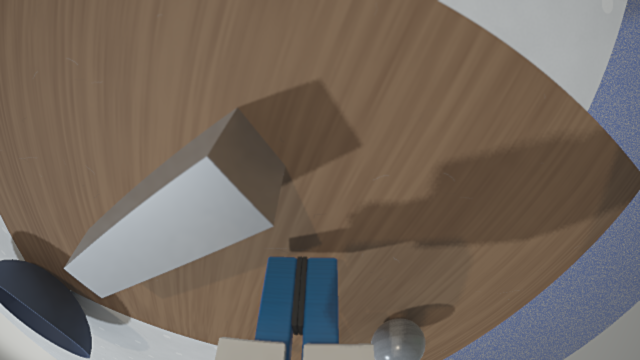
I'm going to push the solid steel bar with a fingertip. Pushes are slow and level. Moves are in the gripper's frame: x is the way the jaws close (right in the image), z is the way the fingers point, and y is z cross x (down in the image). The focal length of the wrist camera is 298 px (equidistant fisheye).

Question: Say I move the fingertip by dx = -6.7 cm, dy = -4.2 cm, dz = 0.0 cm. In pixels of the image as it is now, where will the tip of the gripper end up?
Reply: (131, 184)

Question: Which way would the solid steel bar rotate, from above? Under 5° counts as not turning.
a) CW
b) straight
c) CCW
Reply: c
